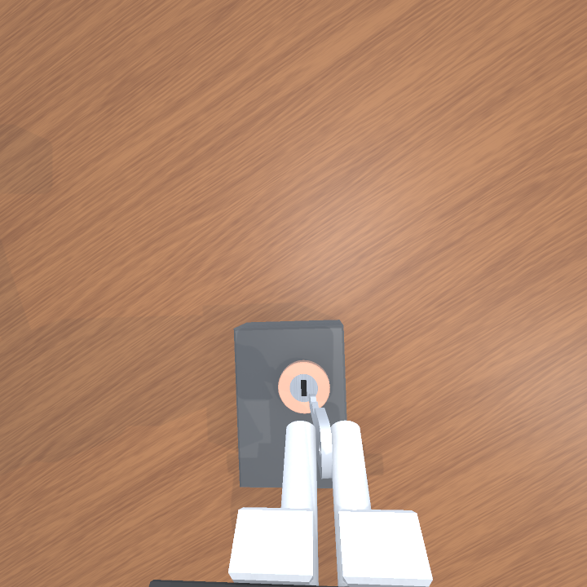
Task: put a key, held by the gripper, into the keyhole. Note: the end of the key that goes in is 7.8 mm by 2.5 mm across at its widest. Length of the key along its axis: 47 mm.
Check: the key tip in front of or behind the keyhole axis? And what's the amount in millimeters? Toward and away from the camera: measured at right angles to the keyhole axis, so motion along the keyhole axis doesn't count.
1.3 mm behind

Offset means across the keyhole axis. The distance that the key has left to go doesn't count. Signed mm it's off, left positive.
-4.0 mm

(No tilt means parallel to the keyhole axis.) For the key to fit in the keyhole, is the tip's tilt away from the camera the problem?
No

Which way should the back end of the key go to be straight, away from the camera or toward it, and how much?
Toward the camera, 4 degrees.

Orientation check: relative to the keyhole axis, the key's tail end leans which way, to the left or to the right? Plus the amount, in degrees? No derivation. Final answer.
8° right

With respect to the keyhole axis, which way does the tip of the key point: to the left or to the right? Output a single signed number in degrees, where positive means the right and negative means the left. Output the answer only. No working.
-8

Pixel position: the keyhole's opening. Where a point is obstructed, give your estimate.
x=303, y=388

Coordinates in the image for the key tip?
x=311, y=396

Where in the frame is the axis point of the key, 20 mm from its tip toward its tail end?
x=316, y=417

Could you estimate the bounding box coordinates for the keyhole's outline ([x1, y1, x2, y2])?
[300, 379, 306, 396]

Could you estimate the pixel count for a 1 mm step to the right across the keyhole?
2.1

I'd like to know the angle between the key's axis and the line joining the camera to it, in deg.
24

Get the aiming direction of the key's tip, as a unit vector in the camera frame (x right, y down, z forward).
[-0.05, -0.09, 0.99]

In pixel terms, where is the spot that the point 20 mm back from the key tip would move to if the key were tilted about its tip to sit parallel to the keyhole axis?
x=310, y=413

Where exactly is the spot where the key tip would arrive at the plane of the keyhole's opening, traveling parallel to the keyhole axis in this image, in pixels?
x=311, y=391

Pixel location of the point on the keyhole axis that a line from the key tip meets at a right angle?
x=303, y=392
